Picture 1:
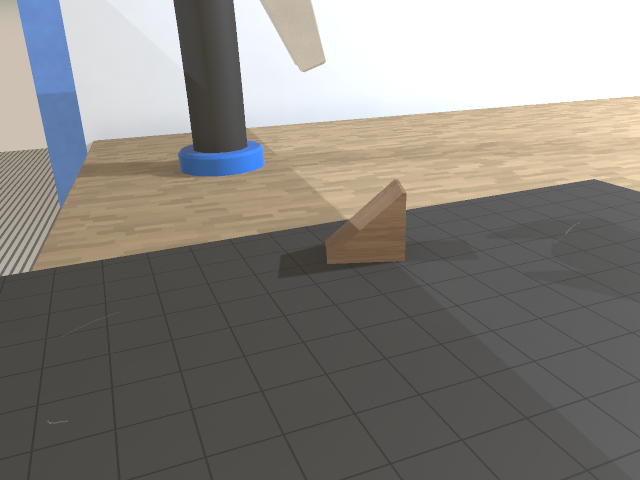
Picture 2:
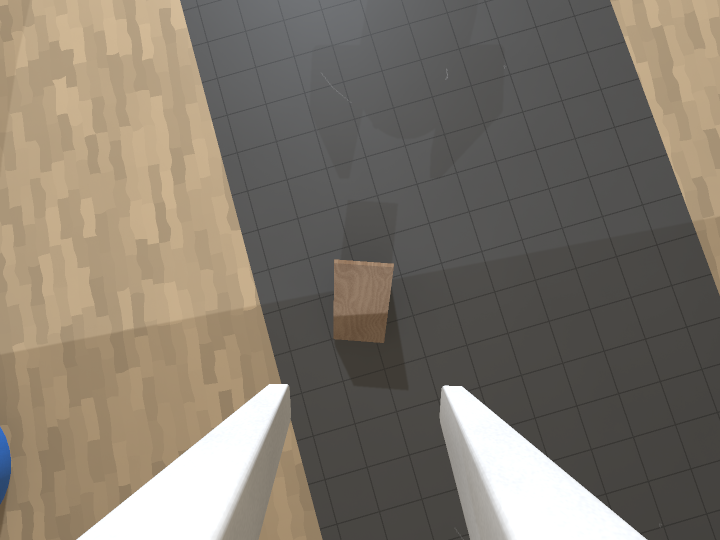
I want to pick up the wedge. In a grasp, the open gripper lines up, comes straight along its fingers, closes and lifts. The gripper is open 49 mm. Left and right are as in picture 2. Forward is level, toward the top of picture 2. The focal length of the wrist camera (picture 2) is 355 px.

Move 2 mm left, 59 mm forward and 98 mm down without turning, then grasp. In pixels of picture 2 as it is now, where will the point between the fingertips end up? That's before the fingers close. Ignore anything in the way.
[361, 255]

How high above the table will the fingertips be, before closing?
18 mm

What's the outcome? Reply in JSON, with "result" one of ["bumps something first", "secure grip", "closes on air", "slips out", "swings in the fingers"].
{"result": "secure grip"}

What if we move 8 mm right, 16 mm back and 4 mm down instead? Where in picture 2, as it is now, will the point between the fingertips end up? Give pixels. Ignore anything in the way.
[388, 447]

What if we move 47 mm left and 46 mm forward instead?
[225, 260]

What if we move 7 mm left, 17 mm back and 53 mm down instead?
[349, 405]
